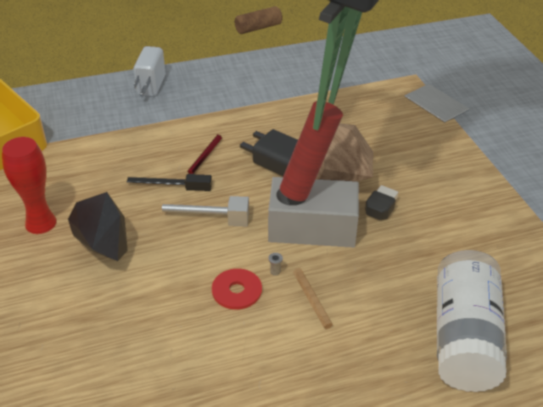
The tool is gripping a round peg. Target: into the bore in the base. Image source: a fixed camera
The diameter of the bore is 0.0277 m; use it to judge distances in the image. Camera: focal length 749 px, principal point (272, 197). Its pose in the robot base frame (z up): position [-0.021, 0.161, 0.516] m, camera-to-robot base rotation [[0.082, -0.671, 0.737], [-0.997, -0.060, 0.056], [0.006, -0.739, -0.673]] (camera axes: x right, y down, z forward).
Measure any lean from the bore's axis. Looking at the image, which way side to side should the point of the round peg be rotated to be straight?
Right
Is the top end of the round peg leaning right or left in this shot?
Right.
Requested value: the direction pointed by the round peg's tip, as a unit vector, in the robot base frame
[-0.15, 0.29, -0.94]
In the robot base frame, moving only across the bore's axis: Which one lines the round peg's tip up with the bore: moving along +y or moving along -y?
+y
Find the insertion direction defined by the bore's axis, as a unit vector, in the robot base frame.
[0.00, 0.00, -1.00]
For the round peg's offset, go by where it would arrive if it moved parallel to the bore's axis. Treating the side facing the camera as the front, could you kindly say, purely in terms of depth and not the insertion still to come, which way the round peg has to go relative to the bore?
Toward the back
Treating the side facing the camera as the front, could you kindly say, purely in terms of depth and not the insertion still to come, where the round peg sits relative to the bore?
In front of it
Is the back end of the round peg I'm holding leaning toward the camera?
No.
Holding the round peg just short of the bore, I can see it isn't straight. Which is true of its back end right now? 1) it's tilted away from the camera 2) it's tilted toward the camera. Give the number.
1
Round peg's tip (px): (293, 191)
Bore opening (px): (292, 194)
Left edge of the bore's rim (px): (276, 194)
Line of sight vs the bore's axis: 48°
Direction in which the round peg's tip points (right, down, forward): [-0.31, 0.78, 0.54]
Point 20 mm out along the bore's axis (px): (292, 177)
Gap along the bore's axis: 6.7 mm
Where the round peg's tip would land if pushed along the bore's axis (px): (293, 197)
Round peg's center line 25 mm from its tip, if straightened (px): (294, 169)
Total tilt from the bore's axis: 19°
